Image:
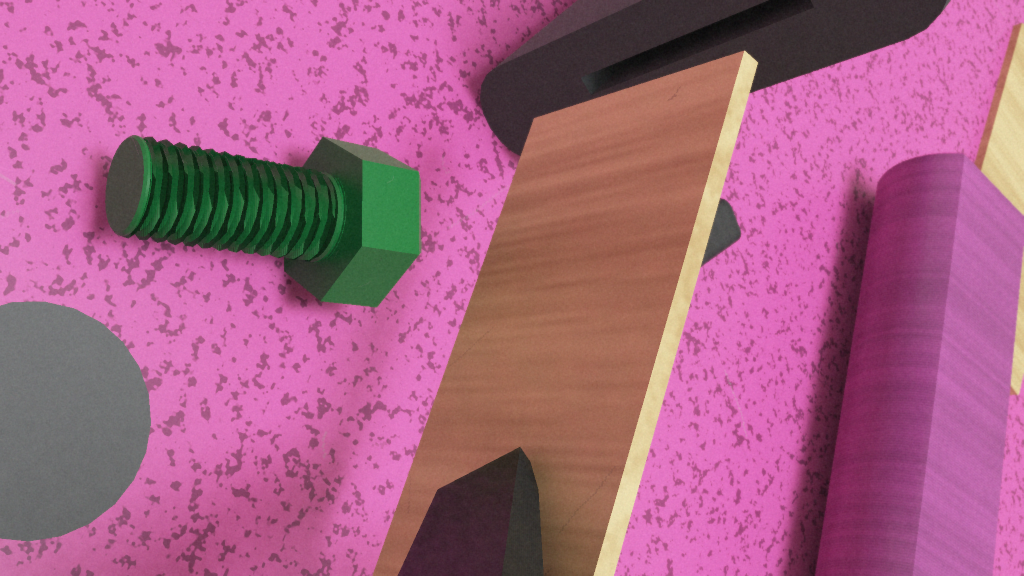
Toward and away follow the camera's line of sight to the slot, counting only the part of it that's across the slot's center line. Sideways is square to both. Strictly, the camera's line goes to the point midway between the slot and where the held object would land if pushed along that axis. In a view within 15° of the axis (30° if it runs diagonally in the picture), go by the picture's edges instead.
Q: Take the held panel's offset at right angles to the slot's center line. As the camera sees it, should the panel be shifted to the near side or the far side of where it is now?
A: the near side
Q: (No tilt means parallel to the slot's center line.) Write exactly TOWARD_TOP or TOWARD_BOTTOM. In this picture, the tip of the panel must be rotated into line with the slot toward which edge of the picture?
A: TOWARD_BOTTOM
